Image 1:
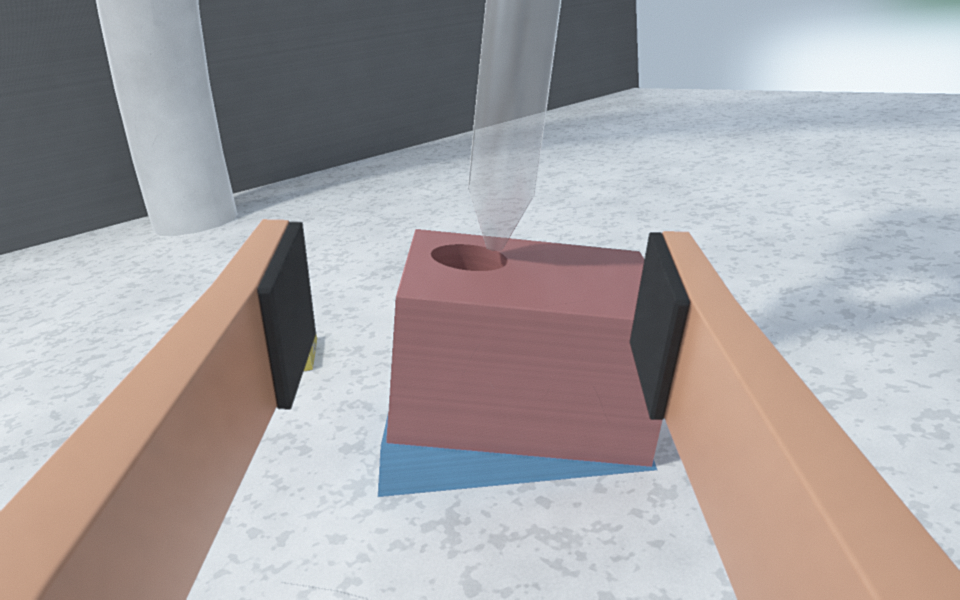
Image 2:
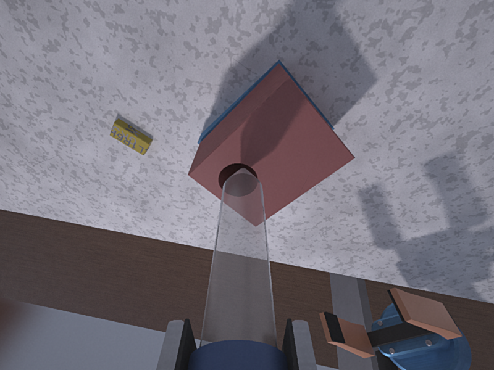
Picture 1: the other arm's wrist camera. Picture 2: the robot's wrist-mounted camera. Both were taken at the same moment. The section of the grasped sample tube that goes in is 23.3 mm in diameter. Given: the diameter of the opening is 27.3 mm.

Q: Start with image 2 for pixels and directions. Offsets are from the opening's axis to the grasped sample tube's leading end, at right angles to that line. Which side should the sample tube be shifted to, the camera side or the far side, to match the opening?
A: The far side, 8.9 mm.
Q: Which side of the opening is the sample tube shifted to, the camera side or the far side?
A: The camera side, 8.9 mm.
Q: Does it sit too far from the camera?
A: No.
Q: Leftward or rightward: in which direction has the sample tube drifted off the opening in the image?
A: Rightward
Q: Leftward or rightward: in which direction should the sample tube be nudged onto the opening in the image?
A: Leftward
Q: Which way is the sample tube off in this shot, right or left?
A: It's off to the right.
